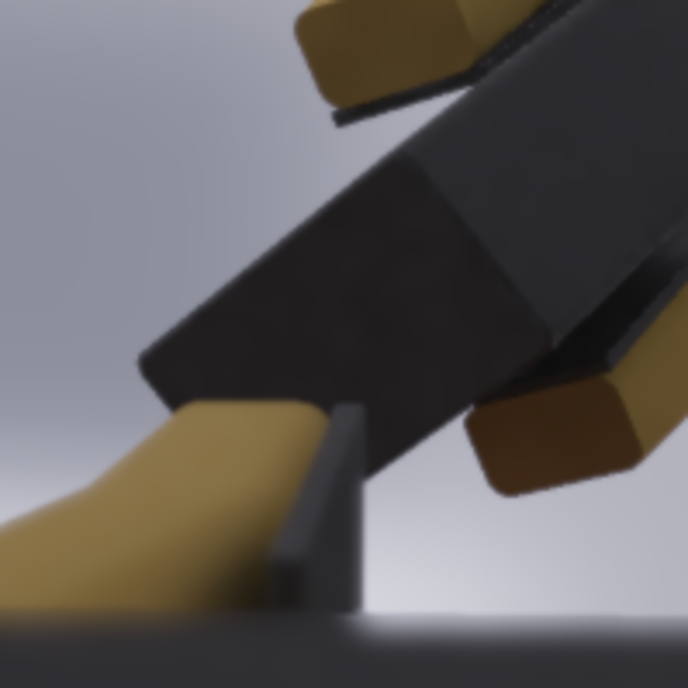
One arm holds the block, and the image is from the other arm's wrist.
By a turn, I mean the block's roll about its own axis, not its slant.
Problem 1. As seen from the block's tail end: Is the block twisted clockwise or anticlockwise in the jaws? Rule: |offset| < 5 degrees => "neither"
Clockwise
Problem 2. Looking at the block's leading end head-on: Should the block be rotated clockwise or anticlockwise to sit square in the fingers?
Clockwise
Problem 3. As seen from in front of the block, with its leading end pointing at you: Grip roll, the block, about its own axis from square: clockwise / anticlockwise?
Anticlockwise
